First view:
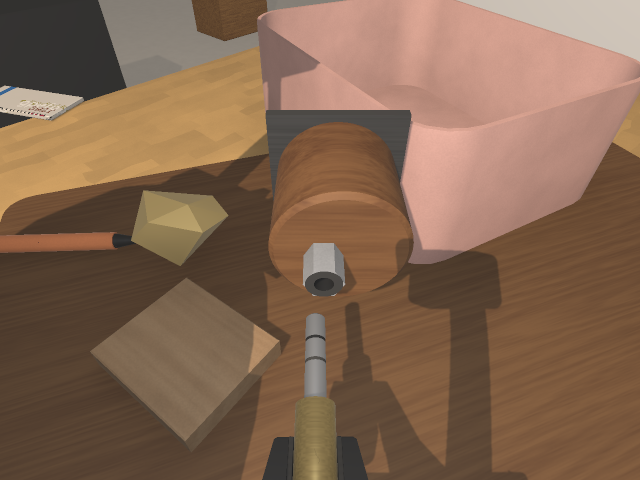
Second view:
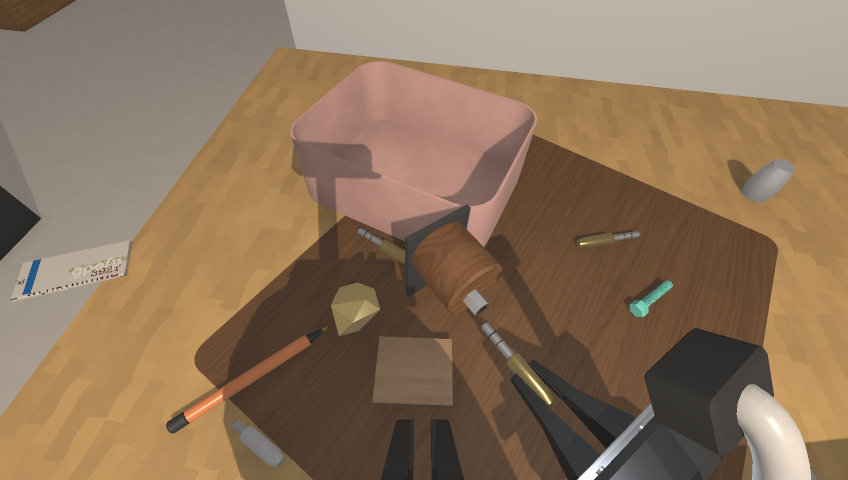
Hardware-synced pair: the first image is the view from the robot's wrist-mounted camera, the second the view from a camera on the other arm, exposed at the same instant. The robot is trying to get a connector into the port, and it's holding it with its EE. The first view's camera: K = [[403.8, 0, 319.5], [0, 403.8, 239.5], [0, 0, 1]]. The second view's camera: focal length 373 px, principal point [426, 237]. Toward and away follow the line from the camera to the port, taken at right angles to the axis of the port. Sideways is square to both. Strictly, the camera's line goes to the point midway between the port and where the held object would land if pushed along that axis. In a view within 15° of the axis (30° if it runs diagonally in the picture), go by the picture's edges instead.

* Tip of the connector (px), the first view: [315, 317]
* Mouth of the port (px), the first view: [324, 284]
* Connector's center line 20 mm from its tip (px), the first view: [315, 372]
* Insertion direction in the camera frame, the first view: [-0.01, -0.68, 0.73]
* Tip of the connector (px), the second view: [483, 324]
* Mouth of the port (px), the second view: [482, 309]
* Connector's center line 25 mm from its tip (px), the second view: [507, 352]
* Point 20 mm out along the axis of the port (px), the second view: [500, 331]
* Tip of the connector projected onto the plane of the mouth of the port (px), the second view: [477, 316]
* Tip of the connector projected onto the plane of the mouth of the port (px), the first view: [315, 300]
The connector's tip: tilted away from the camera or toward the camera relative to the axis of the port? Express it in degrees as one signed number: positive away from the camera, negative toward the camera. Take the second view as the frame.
0
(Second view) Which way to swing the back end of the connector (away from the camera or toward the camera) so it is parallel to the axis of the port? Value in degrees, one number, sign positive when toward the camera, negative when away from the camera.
0
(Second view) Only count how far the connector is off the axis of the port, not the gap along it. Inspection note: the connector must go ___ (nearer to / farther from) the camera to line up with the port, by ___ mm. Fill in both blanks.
Nearer to, 6.6 mm
